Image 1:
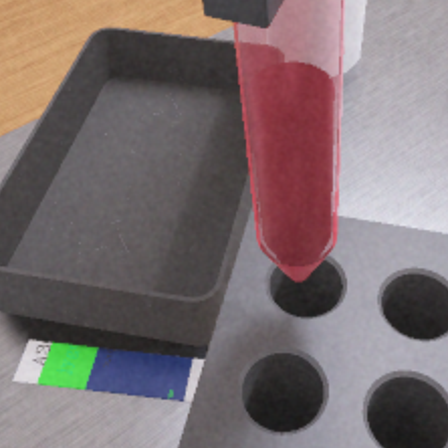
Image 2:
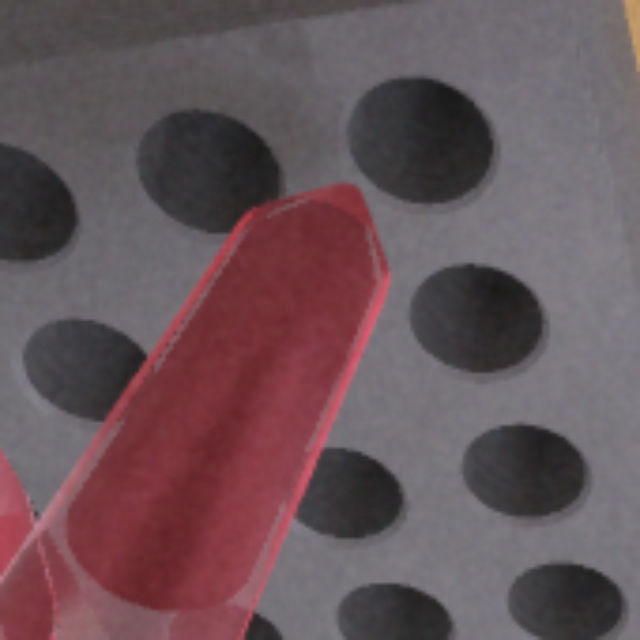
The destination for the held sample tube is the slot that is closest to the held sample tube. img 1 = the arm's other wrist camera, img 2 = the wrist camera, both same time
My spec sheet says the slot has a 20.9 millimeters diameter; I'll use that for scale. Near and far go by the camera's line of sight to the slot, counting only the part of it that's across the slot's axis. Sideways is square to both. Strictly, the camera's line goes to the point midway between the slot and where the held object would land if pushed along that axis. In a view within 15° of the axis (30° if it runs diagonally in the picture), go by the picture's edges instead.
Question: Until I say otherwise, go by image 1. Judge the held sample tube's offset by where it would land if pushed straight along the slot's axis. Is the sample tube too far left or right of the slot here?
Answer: left
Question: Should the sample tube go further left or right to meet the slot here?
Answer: right
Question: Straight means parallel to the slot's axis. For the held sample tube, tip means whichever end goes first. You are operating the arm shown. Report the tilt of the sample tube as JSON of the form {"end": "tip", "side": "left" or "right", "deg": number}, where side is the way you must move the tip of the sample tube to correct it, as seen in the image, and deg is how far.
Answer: {"end": "tip", "side": "left", "deg": 2}
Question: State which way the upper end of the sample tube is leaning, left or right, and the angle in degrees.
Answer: Left, 2 degrees
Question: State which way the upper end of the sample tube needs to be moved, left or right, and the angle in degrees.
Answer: Right, 2 degrees
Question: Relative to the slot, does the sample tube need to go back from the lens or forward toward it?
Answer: Back from the lens, 6 mm.
